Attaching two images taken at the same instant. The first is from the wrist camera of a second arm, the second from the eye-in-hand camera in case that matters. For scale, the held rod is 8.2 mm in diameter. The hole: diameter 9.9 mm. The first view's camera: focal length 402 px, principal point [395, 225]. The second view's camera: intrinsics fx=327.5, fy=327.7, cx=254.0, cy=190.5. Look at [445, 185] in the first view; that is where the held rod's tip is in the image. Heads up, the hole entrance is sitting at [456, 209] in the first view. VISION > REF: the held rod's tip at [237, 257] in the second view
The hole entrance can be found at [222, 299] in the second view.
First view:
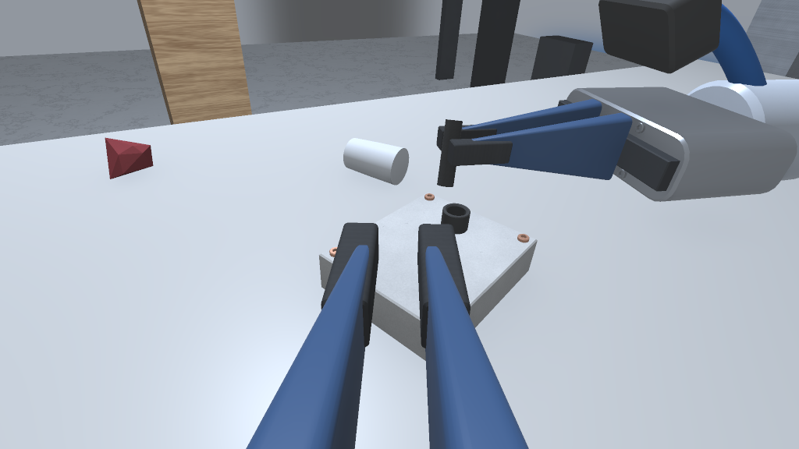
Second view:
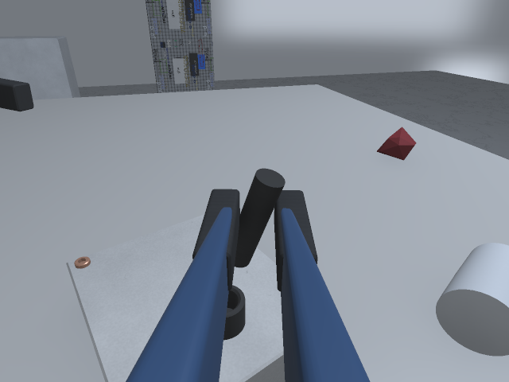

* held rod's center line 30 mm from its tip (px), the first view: [453, 123]
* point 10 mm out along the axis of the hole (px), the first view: [459, 192]
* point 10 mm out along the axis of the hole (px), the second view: [221, 275]
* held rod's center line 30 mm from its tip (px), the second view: [268, 182]
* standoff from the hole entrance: 11.9 mm
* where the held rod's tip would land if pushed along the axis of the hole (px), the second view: [238, 285]
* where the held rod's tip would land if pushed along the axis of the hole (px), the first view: [442, 206]
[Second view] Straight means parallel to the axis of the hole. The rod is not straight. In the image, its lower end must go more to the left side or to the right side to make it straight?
right
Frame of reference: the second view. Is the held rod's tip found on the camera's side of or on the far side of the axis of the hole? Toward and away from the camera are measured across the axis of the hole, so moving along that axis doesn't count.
far side
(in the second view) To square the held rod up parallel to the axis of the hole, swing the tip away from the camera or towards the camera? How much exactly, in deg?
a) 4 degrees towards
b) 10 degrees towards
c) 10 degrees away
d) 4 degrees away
b
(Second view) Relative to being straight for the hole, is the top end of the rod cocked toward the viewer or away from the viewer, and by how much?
Toward the viewer, 10°
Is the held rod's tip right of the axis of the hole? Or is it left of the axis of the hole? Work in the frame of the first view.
left
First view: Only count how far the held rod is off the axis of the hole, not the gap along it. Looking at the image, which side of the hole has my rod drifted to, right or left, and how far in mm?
Left, 7.3 mm
